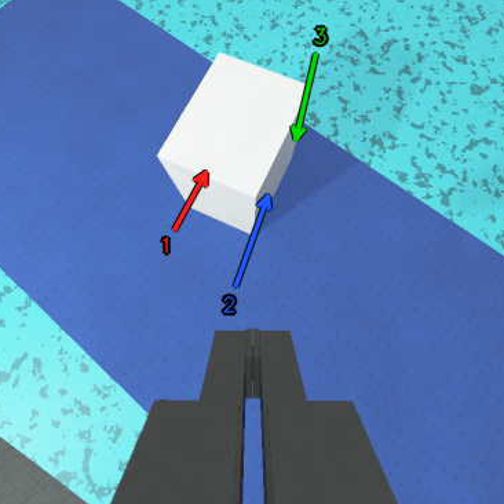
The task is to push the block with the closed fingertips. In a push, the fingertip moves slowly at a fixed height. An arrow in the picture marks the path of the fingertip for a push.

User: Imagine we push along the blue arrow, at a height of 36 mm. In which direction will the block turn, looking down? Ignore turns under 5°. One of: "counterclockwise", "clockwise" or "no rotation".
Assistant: counterclockwise

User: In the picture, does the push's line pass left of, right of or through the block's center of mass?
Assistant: Right of it

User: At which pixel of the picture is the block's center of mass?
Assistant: [239, 157]

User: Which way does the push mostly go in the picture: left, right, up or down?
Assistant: up

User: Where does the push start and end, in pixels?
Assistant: From [235, 286] to [267, 196]
